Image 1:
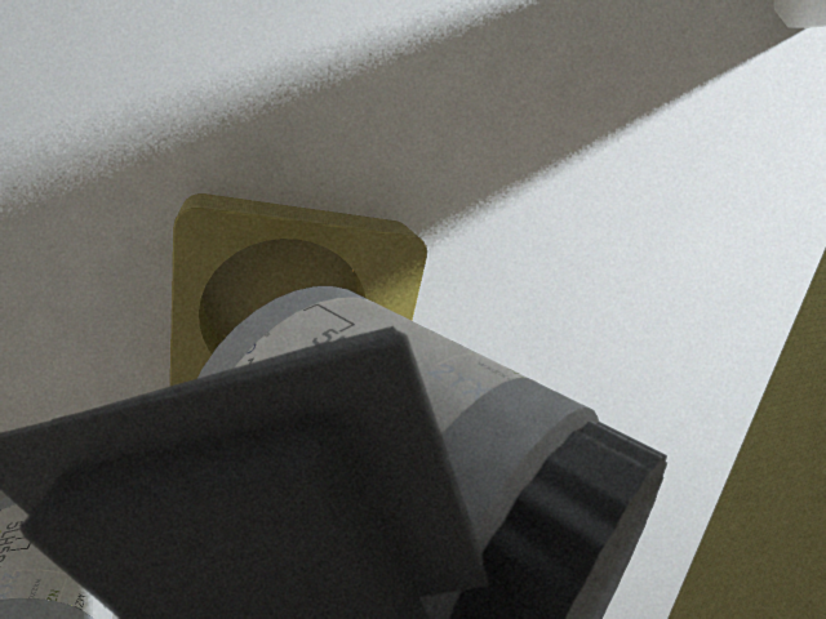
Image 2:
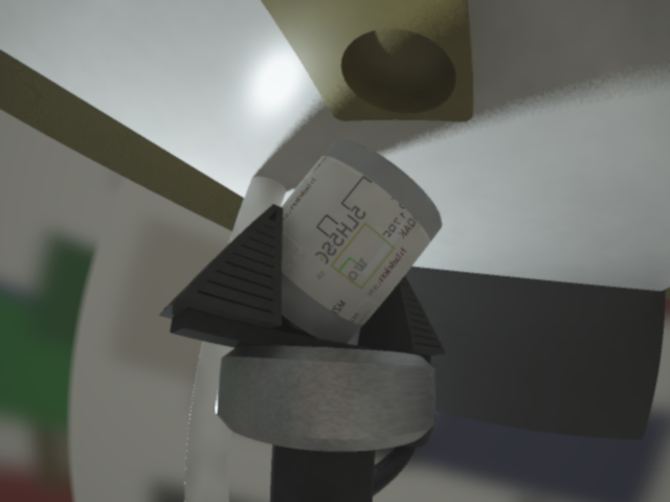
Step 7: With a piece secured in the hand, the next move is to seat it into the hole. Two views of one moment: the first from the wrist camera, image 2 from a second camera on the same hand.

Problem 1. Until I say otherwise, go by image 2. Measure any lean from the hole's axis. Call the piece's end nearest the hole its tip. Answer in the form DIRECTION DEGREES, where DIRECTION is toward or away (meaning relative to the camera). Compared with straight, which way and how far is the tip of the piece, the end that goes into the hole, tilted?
toward 13

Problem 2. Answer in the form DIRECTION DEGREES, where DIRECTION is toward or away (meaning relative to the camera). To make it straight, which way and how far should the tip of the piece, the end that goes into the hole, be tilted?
away 13

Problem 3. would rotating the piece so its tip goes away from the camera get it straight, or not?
yes

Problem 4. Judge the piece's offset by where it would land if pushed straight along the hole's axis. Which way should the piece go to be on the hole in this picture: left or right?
left

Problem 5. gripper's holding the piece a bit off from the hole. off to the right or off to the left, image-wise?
to the right

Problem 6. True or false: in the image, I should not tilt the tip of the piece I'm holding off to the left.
False

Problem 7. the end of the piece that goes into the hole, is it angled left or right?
right

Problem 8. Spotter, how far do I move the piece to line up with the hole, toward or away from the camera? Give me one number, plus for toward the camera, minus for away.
+7 mm

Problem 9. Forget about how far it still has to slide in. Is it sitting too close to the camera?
No

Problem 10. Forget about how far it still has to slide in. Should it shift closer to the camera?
Yes
